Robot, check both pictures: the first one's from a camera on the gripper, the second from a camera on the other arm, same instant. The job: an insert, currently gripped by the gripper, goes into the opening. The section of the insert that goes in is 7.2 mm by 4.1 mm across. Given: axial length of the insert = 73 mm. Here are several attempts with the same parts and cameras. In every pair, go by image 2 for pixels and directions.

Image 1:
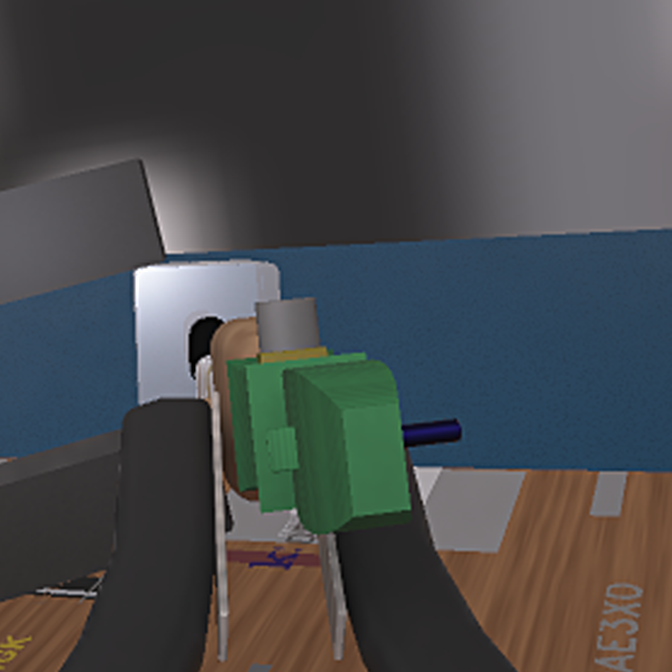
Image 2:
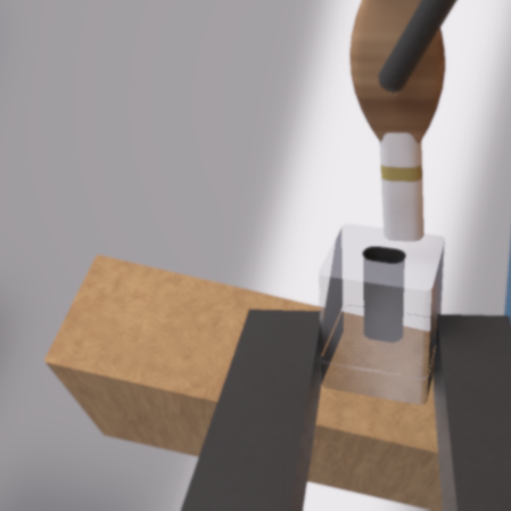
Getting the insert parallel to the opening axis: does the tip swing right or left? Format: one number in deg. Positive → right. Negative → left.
-3
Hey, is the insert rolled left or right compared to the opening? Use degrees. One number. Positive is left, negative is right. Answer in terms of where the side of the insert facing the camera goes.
-3
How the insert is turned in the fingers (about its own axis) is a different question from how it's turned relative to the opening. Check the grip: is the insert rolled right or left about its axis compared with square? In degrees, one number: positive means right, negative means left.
6
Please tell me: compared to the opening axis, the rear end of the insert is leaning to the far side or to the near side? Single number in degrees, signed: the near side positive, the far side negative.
-3
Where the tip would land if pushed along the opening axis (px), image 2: (403, 257)
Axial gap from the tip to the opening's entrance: 4.5 mm

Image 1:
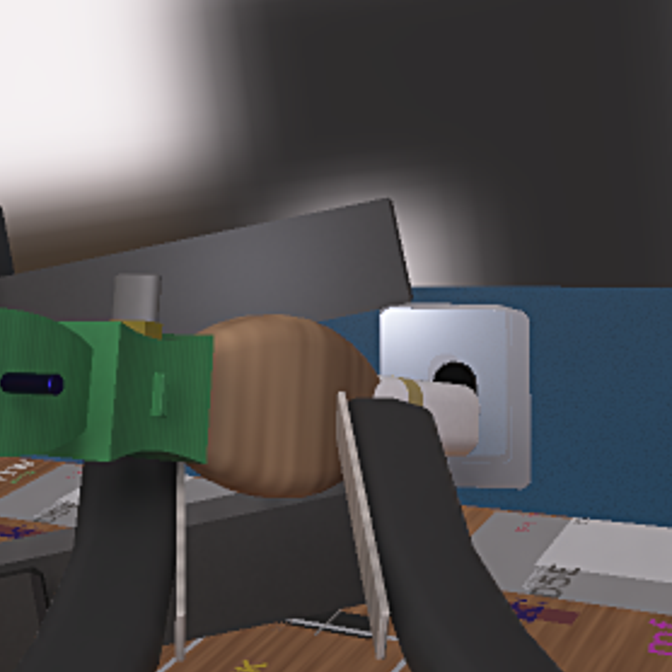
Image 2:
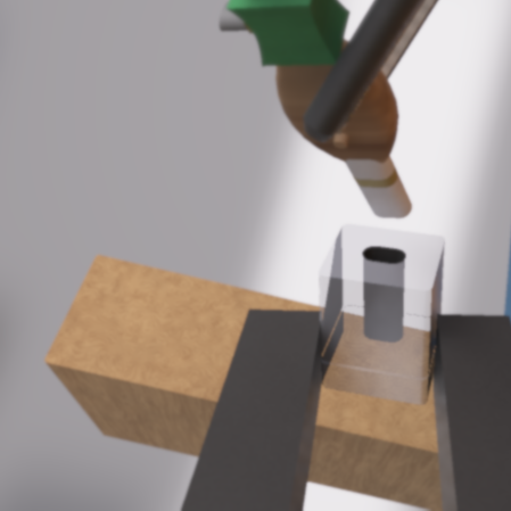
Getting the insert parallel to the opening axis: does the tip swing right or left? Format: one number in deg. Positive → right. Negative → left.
-14
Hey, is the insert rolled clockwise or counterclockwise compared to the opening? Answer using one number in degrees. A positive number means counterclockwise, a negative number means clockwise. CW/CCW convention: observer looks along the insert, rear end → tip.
0
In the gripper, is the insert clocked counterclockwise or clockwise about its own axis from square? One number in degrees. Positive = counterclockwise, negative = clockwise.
-5
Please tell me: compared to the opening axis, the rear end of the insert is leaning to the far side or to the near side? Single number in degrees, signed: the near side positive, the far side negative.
32
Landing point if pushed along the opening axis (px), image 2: (391, 255)
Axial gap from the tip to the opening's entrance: 9.7 mm

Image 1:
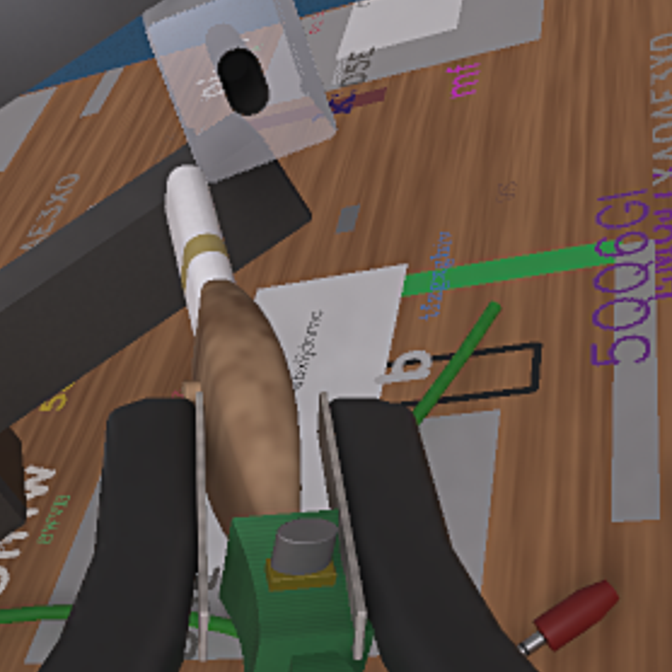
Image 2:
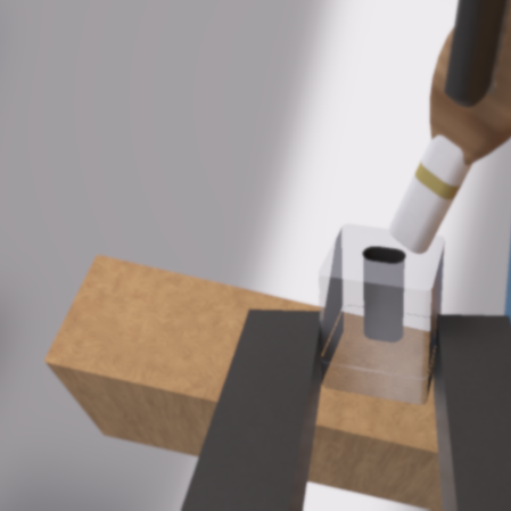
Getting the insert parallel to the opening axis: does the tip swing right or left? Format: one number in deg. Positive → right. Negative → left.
20
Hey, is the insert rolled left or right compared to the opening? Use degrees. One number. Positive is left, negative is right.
23
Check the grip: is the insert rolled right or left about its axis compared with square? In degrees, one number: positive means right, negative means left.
-4
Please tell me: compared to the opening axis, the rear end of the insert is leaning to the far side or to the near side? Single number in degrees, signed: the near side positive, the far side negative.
7
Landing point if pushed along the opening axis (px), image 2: (406, 295)
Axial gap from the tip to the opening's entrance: 10.9 mm
